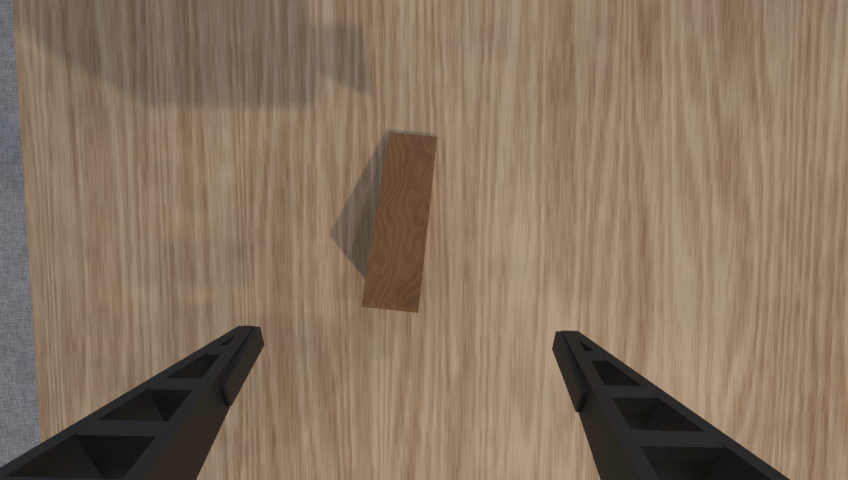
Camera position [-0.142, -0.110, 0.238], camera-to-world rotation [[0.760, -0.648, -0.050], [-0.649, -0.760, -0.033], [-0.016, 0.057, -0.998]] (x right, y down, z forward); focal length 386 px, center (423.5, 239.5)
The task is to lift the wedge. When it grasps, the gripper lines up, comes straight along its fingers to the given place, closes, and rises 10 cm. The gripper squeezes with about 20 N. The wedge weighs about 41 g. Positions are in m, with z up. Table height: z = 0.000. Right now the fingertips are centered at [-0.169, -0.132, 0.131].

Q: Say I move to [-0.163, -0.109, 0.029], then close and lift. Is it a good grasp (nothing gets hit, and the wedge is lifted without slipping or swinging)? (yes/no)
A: yes

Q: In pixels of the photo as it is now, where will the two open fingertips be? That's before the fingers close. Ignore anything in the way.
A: [323, 241] and [474, 243]

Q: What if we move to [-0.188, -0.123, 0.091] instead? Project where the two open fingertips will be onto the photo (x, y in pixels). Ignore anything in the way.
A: [257, 318] and [468, 321]

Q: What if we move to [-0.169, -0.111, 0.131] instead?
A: [214, 279] and [505, 283]
